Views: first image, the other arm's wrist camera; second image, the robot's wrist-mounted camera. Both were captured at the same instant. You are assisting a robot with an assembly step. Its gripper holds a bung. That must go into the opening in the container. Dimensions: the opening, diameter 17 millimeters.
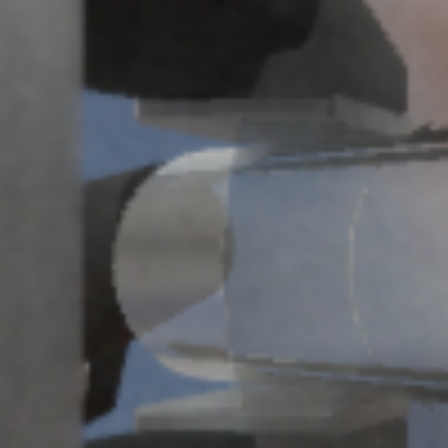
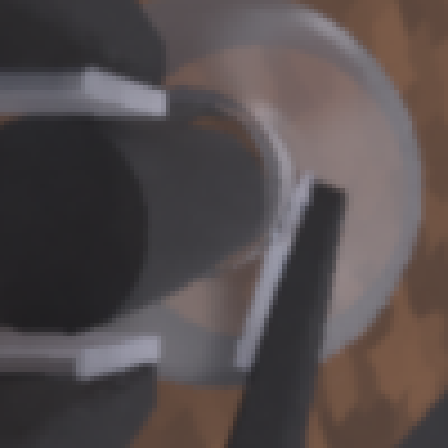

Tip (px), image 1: (178, 231)
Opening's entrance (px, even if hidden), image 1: (219, 265)
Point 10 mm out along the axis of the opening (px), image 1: (162, 265)
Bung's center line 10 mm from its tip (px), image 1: (110, 259)
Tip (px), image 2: (204, 194)
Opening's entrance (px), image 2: (183, 183)
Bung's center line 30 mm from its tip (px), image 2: (60, 223)
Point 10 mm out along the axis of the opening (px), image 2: (171, 182)
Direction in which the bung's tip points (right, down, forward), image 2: [0.31, -0.07, 0.95]
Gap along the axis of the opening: 6.9 mm
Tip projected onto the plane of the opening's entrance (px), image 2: (211, 194)
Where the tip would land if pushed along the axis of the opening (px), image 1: (217, 230)

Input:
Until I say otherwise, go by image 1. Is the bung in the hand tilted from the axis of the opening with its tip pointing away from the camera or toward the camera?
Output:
Away

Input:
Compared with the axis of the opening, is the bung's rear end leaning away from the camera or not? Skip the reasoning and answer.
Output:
No

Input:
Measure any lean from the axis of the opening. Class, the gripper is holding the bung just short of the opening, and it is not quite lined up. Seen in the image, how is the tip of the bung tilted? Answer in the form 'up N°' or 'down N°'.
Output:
up 14°

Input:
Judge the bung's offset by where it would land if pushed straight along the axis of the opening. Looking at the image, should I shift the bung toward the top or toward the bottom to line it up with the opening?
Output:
Shift it toward the bottom of the image.

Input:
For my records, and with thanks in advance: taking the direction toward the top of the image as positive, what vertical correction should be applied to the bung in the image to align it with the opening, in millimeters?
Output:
-3.1 mm

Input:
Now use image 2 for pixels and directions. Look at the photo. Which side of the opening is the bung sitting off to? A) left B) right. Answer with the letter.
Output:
B
